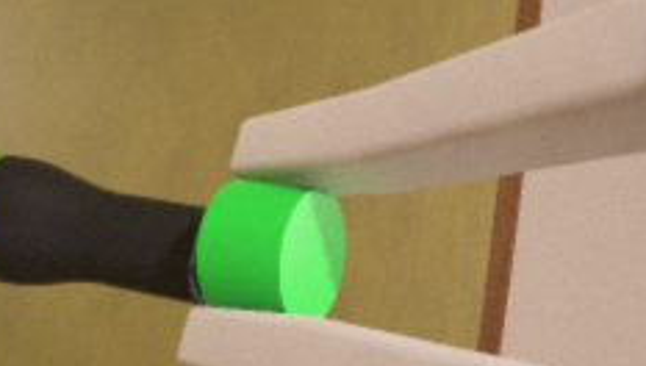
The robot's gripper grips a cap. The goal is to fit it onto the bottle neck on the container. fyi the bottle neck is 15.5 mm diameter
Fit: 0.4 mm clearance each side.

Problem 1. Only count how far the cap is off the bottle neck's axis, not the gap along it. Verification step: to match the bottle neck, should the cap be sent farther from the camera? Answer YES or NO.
YES

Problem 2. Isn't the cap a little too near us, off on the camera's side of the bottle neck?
Yes

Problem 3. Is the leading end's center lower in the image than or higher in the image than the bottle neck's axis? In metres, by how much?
higher, 0.002 m

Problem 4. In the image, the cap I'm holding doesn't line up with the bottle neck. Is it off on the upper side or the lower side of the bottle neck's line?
upper

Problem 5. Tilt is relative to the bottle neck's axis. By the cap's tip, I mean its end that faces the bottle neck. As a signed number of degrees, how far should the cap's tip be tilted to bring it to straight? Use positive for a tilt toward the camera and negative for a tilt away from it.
+5.9°

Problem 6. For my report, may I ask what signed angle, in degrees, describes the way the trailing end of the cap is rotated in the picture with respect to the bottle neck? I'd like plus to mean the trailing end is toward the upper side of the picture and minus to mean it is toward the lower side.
+2.3°

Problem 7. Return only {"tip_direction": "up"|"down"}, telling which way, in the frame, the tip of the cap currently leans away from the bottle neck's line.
{"tip_direction": "down"}
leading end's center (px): [232, 247]
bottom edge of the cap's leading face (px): [222, 313]
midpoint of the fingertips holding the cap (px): [241, 251]
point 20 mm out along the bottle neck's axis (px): [330, 279]
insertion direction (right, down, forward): [-0.91, -0.14, 0.38]
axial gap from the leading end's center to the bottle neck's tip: 0.008 m
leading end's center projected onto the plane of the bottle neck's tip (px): [184, 238]
